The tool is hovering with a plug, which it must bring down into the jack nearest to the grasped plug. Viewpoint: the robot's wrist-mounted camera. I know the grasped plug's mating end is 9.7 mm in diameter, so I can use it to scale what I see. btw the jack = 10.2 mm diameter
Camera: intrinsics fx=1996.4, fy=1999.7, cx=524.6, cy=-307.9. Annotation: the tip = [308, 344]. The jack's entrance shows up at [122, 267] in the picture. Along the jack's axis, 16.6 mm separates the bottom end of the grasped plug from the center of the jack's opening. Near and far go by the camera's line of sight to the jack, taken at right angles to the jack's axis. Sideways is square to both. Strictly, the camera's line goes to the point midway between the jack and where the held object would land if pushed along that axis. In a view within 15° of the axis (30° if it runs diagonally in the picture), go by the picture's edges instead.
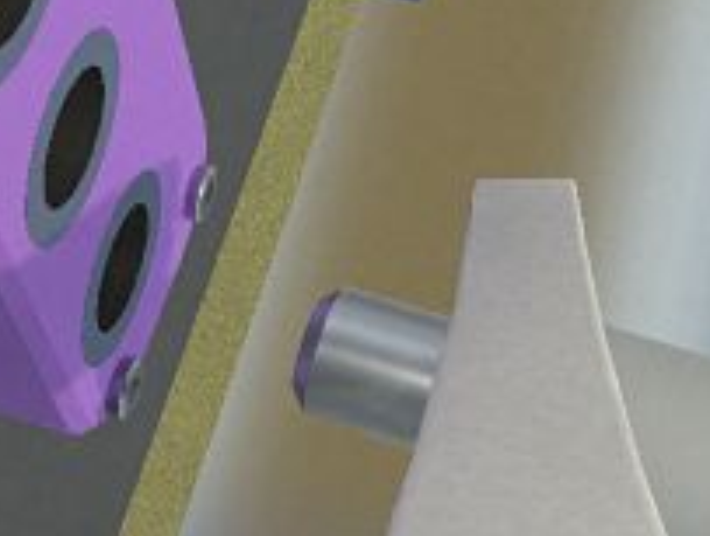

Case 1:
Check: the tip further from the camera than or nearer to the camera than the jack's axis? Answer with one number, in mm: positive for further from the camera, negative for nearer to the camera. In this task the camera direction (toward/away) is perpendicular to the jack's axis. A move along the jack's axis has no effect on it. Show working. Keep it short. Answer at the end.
Tip at [308, 344], jack at [122, 267]
Gap along the axis ≈ 16.6 mm
Pushed straight in, it lands at [102, 289]
Its miss has a component of 12.8 px nearer to the camera
Scale that way ≈ 3.59 px/mm
Offset = 12.8 / 3.59 = 3.6 mm
So: -3.6

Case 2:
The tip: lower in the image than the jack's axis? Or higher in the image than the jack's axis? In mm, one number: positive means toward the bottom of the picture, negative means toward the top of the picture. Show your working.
Tip at [308, 344], jack at [122, 267]
Gap along the axis ≈ 16.6 mm
Pushed straight in, it lands at [102, 289]
Its miss has a component of 26.9 px toward the bottom of the picture
Scale that way ≈ 13.61 px/mm
Offset = 26.9 / 13.61 = 2.0 mm
So: 2.0

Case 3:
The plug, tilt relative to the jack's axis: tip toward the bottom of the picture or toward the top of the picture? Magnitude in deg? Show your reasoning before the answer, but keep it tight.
Tip at [308, 344]
30 mm back along its center line: [693, 465]
If it were straight, that would be at [698, 447]
The difference has a component of 18.6 px toward the bottom of the picture
At about 14.51 px/mm, that's 18.6 / 14.51 = 1.3 mm
Its back end leans asin(1.3 / 30) = 2° that way, so its tip points toward the top of the picture
So: 2° up
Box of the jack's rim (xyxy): [95, 202, 148, 333]
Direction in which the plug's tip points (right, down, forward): [-0.96, -0.25, 0.14]
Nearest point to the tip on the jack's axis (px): [323, 320]
